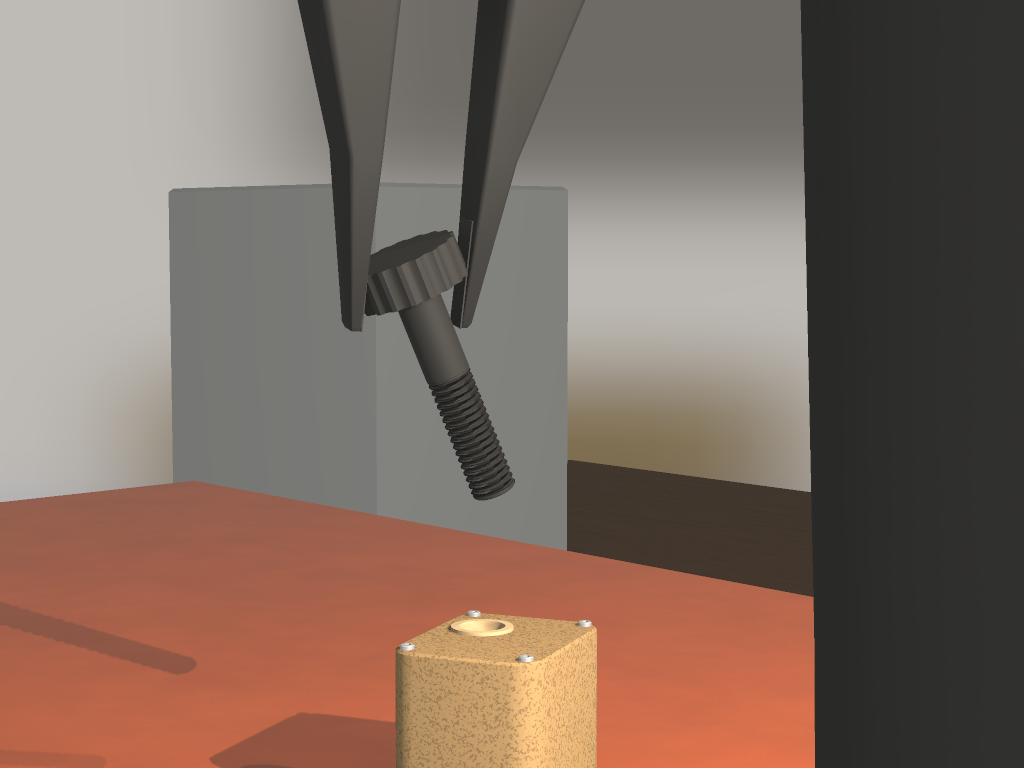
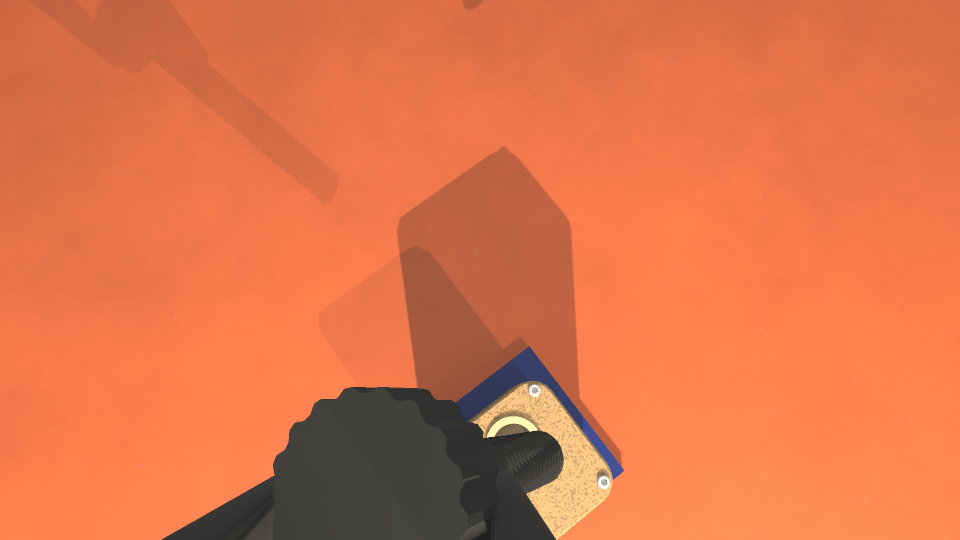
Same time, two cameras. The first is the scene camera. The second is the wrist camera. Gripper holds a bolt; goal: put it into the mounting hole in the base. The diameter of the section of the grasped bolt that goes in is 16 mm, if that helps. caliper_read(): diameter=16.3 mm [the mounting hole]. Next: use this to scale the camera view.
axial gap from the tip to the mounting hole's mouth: 47.0 mm
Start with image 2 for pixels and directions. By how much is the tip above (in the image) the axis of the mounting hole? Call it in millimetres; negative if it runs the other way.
0.3
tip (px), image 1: [494, 490]
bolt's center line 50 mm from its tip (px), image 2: [467, 478]
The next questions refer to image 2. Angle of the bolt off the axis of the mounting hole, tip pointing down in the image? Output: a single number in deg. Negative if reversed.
0
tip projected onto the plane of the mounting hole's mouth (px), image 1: [494, 623]
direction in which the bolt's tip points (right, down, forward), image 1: [0.35, 0.89, 0.29]
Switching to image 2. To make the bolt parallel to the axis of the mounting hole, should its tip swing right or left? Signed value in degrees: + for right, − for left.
-24
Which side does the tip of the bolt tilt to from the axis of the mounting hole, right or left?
right
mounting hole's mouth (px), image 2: [513, 445]
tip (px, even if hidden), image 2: [539, 457]
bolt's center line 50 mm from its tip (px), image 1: [442, 361]
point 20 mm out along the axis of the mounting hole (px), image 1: [482, 568]
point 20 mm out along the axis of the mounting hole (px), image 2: [516, 450]
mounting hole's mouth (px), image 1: [482, 625]
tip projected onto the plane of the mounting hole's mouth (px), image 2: [527, 444]
